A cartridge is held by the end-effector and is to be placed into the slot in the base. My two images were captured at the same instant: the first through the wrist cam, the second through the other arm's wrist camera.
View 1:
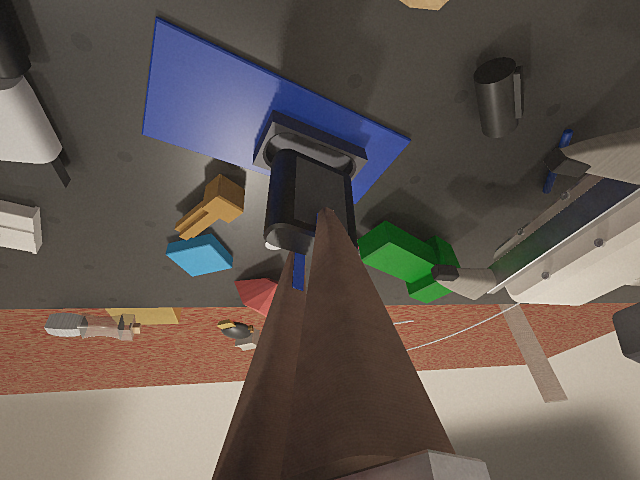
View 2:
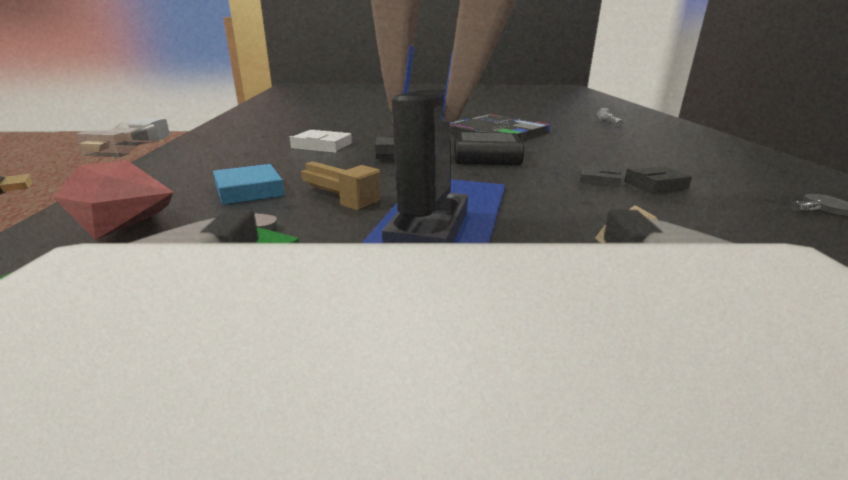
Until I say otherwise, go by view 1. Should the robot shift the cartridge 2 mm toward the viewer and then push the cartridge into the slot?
Not yet. Tilt the cartridge's tail end 4.7° to the right, pivoting on its leading end. Then make that move, and push it straight in.
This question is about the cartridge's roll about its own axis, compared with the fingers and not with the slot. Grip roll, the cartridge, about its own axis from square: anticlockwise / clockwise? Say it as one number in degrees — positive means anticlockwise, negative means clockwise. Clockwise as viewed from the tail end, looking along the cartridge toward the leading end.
2.3
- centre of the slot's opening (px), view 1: [311, 162]
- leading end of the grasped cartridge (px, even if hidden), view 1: [312, 170]
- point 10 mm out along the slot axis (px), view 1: [312, 175]
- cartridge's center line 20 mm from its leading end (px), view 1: [312, 198]
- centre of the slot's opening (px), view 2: [429, 210]
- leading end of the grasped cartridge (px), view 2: [425, 202]
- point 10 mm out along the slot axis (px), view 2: [429, 190]
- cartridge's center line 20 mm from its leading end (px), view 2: [424, 159]
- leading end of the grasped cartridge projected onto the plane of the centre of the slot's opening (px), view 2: [425, 211]
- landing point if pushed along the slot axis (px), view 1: [312, 165]
